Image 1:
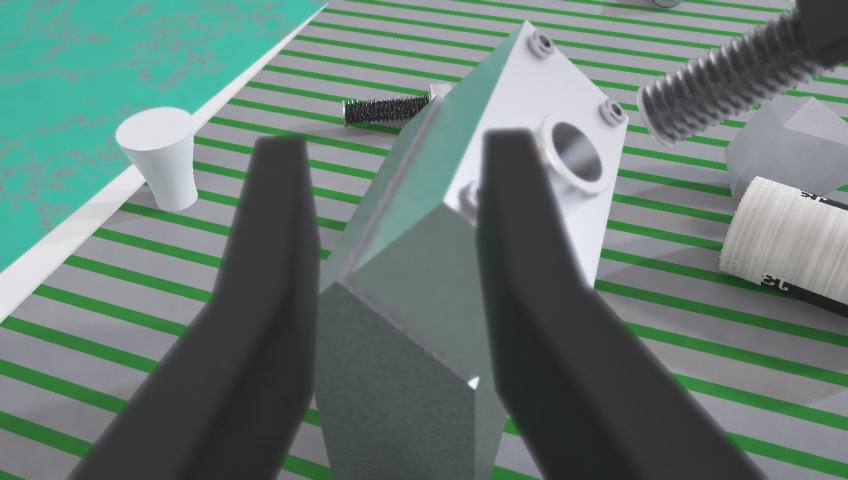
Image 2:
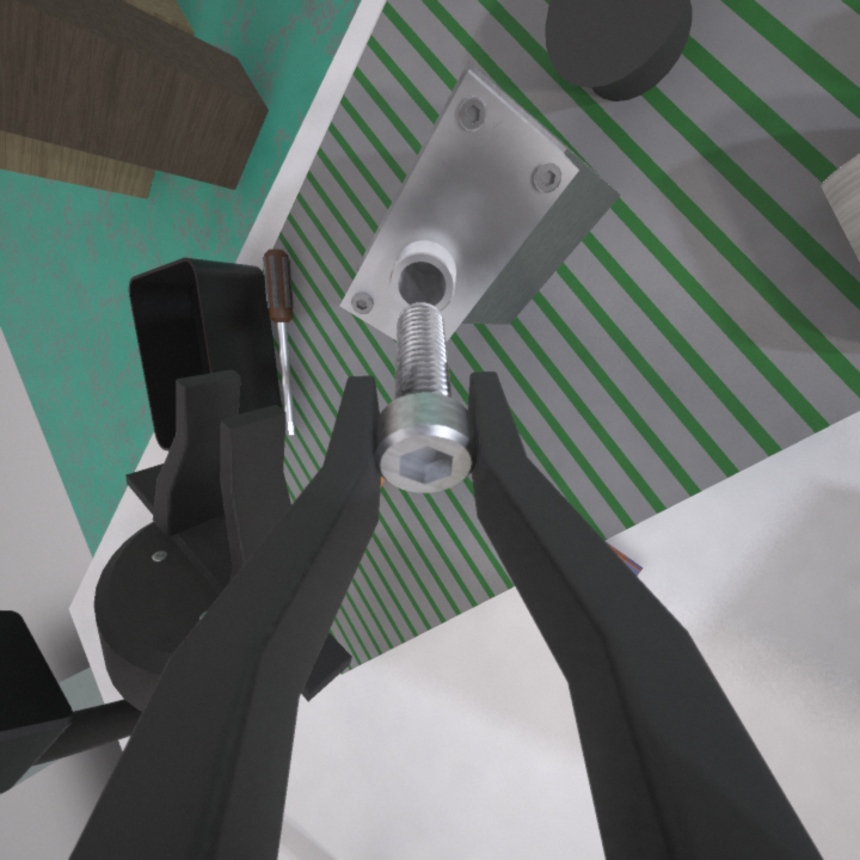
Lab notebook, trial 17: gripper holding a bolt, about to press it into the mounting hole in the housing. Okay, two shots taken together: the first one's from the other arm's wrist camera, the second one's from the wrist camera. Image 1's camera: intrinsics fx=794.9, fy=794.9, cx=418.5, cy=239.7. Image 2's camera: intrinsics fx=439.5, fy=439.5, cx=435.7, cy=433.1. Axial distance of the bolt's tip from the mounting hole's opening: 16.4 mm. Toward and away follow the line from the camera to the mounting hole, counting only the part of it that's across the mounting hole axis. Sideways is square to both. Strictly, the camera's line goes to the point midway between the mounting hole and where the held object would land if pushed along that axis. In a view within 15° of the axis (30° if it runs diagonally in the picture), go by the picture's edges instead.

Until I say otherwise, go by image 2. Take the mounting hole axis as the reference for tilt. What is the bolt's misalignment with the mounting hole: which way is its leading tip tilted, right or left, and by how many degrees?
Left, 8 degrees
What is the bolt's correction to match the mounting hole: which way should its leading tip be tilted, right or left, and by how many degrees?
Right, 8 degrees
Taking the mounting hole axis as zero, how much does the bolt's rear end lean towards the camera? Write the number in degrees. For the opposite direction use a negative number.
-4
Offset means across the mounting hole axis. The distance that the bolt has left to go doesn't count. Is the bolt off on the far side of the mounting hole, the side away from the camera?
Yes
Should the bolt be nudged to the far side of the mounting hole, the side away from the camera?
No
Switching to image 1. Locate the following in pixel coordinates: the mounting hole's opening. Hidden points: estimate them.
[577, 151]
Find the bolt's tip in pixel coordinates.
[654, 116]
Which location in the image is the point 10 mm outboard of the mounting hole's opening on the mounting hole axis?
[617, 122]
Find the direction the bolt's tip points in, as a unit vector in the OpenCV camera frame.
[-0.69, 0.34, 0.64]
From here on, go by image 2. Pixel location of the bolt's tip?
[420, 322]
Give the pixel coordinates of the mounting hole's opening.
[422, 286]
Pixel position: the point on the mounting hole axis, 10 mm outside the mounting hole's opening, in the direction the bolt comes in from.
[418, 301]
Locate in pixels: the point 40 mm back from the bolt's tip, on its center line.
[424, 439]
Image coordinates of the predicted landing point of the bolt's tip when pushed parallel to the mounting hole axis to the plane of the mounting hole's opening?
[426, 295]
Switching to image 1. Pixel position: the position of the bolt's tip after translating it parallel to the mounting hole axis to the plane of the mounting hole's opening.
[585, 165]
